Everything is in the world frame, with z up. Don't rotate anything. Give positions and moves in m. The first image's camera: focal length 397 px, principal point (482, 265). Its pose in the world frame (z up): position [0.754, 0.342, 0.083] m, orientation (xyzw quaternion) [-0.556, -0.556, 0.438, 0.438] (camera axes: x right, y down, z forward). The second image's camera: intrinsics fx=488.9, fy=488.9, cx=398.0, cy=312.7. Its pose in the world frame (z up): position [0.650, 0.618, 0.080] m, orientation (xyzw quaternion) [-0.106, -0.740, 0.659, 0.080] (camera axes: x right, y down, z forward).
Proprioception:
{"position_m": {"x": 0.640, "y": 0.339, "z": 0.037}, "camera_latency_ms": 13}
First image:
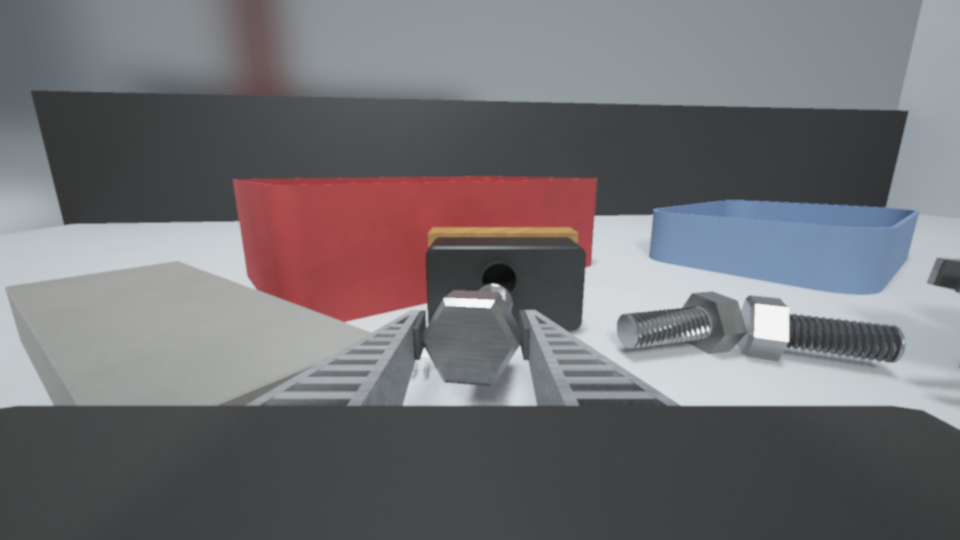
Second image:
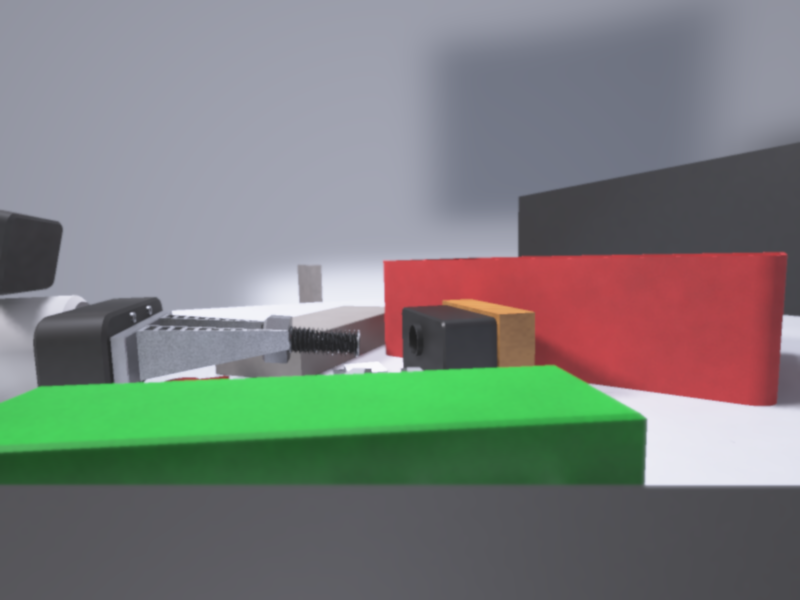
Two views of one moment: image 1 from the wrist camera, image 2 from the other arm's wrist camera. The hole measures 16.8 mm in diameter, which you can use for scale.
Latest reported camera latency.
13 ms
